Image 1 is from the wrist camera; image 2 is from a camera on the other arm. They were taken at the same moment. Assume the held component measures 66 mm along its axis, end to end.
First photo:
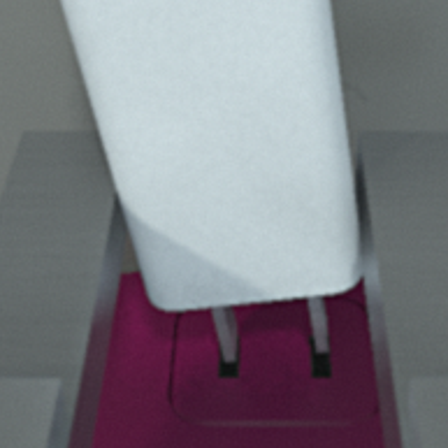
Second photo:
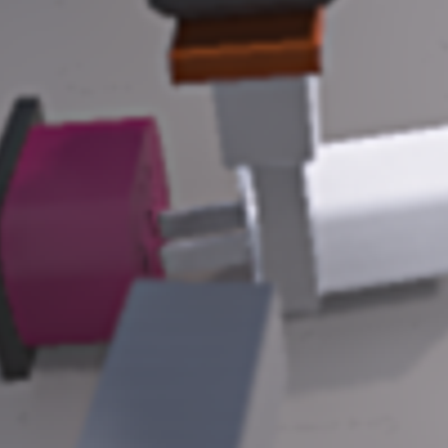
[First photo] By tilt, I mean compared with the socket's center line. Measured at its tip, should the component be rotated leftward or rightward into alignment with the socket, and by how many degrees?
Leftward, 9°
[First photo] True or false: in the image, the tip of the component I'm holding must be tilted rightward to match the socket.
False
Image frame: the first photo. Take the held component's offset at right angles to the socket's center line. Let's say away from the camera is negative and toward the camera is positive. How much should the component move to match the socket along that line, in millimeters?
+0.7 mm
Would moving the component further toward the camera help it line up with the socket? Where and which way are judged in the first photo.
Yes
